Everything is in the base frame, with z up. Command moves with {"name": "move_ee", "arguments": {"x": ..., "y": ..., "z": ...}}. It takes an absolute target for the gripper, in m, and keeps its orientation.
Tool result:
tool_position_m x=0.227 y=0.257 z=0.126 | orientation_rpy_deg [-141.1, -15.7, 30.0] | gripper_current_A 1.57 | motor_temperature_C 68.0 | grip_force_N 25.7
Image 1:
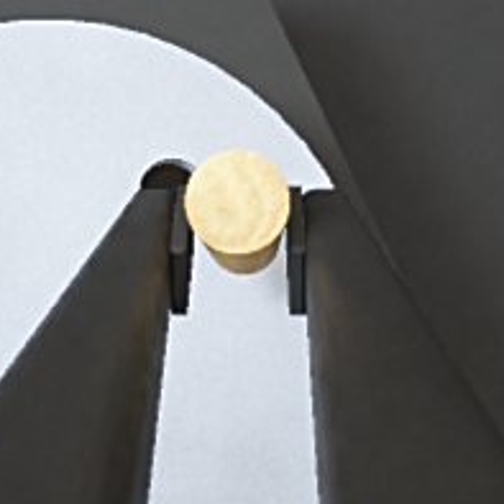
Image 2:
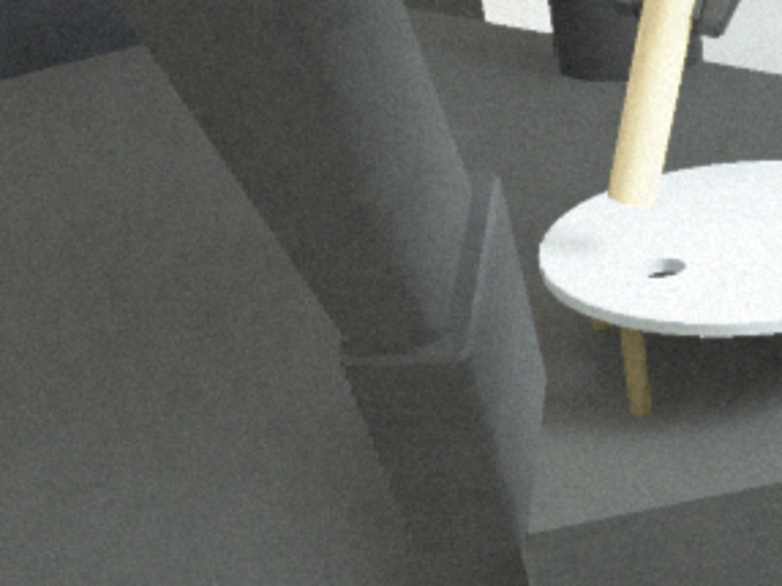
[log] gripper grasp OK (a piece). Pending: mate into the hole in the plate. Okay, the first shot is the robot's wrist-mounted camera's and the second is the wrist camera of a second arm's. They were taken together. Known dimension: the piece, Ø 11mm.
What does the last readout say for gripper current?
1.57 A
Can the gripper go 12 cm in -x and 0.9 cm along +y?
{"name": "move_ee", "arguments": {"x": 0.107, "y": 0.266, "z": 0.126}}
